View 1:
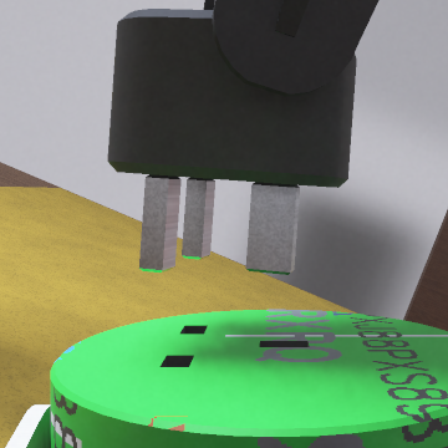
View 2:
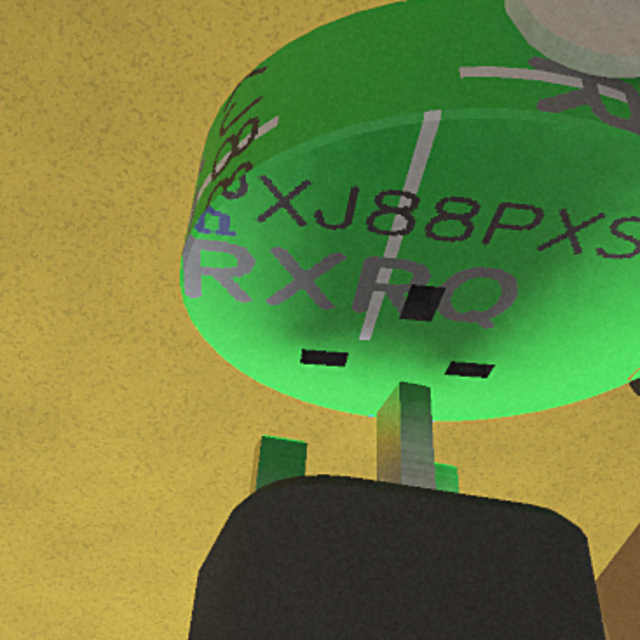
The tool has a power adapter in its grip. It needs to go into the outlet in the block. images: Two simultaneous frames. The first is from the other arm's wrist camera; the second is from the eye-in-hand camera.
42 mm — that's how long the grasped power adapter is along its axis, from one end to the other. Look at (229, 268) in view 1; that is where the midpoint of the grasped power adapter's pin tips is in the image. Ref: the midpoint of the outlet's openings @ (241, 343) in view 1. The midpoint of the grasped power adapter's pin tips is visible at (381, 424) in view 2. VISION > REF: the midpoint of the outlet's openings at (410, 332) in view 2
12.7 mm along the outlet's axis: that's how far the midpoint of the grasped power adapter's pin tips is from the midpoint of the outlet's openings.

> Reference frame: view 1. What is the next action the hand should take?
Swing the power adapter's tail end 4° left, pivoting on its leading end. Roll it 10° counterclockwise, as seen from its tail end. Move the power adapter 2.1 mm right and 3.8 mm toward the camera. Then push it straight in.
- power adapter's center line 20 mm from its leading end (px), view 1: (236, 156)
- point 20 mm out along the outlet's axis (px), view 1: (241, 229)
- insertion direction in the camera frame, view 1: [0.00, 1.00, 0.02]
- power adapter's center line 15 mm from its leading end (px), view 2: (382, 542)
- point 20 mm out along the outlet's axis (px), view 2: (414, 475)
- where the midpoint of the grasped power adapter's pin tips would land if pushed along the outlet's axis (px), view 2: (381, 338)
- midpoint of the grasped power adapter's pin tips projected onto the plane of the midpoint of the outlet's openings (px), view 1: (229, 338)
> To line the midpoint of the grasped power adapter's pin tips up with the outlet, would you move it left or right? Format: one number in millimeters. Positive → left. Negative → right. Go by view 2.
-4.0
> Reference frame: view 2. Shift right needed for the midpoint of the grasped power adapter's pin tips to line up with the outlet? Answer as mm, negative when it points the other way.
4.0
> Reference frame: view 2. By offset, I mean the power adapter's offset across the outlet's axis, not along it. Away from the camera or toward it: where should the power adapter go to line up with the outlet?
Toward it
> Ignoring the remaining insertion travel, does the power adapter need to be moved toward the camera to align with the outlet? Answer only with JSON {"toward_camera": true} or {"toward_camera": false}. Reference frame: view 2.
{"toward_camera": true}
